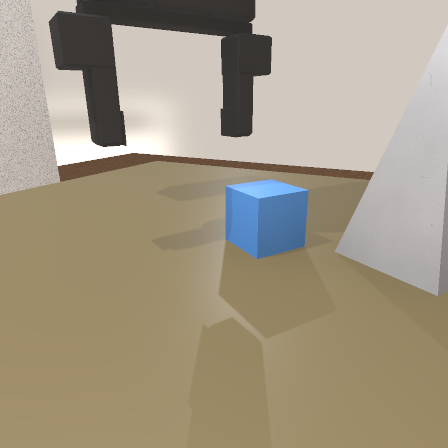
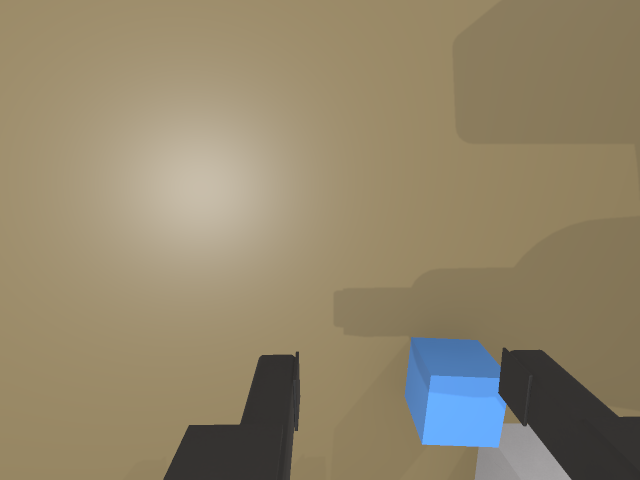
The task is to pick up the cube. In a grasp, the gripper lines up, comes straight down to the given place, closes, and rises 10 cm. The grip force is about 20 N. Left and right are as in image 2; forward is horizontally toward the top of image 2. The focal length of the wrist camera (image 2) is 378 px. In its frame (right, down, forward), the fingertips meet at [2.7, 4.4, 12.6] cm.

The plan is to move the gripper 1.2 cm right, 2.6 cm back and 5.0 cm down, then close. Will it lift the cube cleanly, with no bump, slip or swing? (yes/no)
no
